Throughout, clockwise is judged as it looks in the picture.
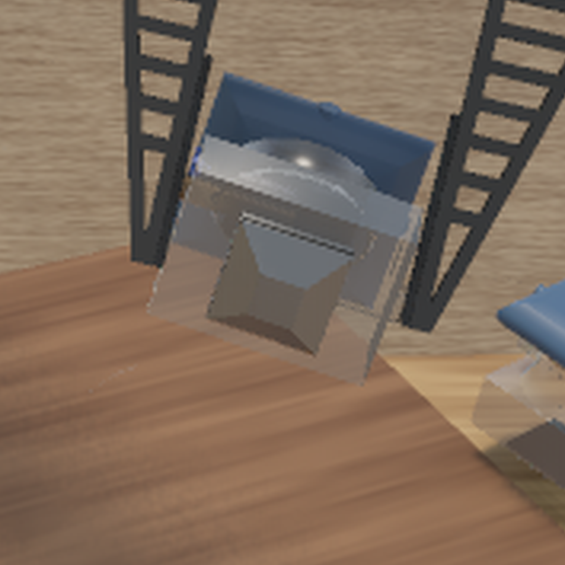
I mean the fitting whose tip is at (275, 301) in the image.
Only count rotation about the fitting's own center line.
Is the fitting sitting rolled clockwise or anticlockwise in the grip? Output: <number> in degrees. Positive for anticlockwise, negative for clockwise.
-6

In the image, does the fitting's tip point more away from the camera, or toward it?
Toward
